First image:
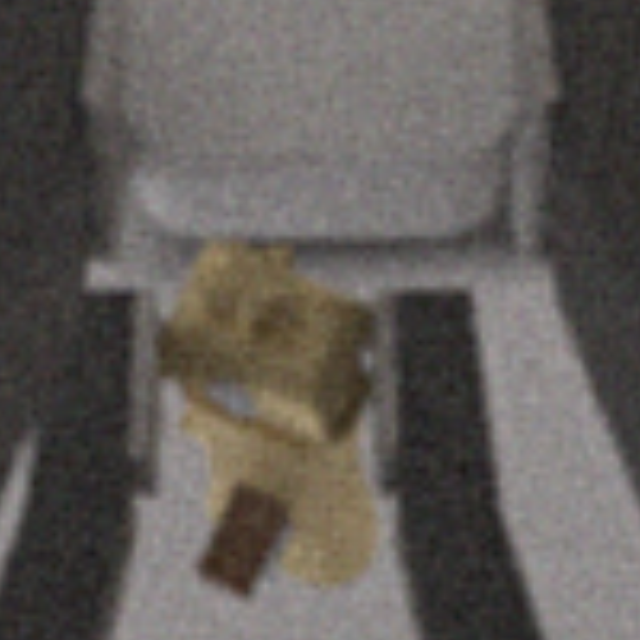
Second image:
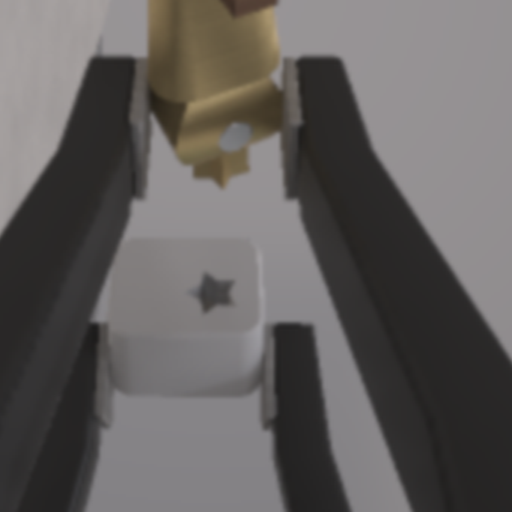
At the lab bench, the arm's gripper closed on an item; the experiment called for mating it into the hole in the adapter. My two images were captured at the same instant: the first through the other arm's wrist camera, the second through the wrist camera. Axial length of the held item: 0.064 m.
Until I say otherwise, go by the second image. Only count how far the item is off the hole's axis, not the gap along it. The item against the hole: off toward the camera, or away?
toward the camera
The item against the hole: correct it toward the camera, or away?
away
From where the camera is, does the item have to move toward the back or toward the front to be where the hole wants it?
back
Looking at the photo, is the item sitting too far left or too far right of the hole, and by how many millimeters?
Too far right, 1 mm
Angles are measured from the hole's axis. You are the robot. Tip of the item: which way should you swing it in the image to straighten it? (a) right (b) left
b
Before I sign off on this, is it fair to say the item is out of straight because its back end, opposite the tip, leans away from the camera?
No
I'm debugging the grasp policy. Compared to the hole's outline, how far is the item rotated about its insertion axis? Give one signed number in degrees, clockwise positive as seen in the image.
-24°
